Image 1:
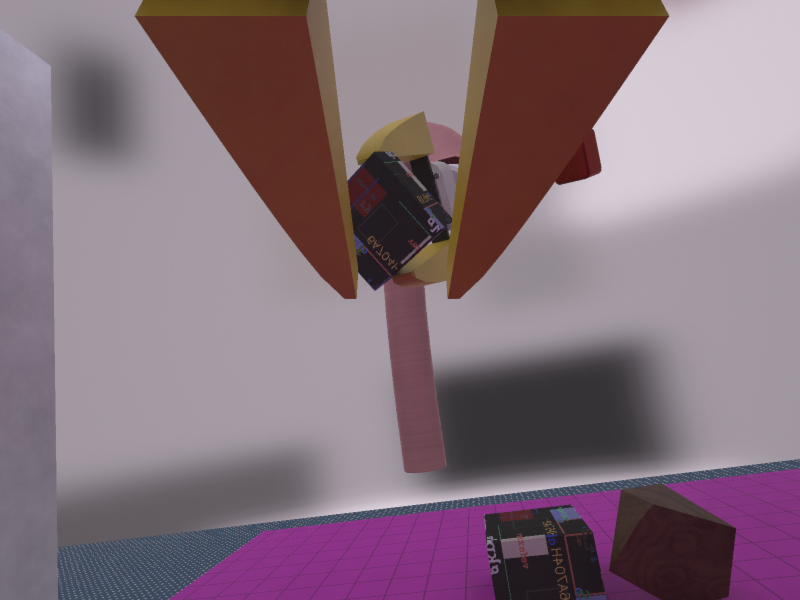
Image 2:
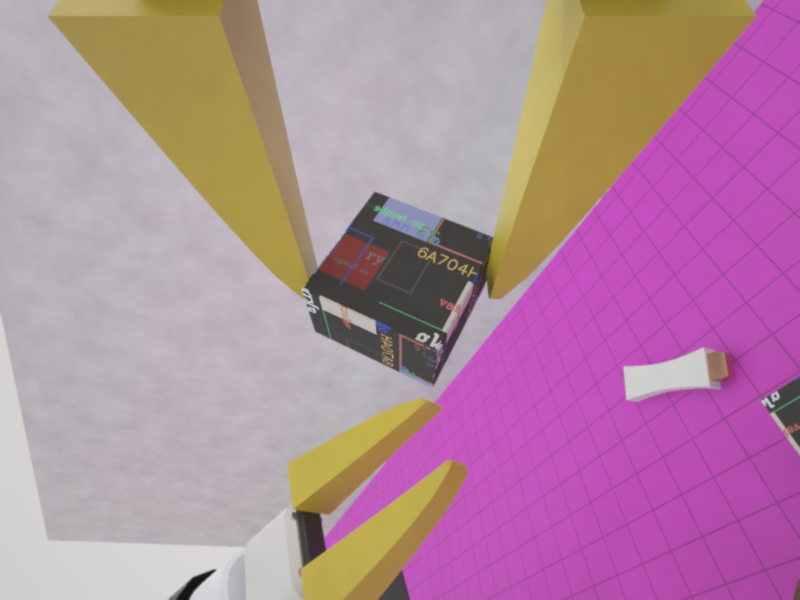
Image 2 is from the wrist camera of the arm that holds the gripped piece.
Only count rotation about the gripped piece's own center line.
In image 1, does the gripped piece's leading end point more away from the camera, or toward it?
toward

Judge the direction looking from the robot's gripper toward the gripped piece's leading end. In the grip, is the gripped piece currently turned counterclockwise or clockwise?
clockwise

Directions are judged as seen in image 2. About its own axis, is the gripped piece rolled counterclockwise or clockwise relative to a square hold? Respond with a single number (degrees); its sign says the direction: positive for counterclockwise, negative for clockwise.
-27.4
